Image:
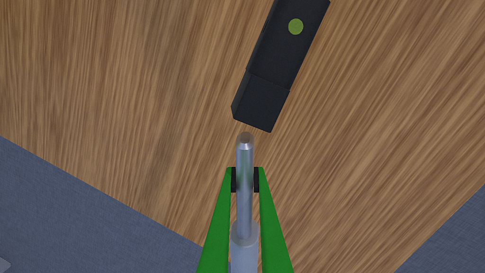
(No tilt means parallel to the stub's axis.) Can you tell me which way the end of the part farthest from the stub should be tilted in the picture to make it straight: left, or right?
Left

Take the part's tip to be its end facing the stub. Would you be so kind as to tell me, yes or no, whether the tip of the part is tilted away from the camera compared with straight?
No

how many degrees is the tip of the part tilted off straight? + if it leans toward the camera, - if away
+16.7°

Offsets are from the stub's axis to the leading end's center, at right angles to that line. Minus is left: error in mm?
1.7 mm

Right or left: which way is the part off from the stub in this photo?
It's off to the right.

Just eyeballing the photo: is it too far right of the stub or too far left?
It's too far right.

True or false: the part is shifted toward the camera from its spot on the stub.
True
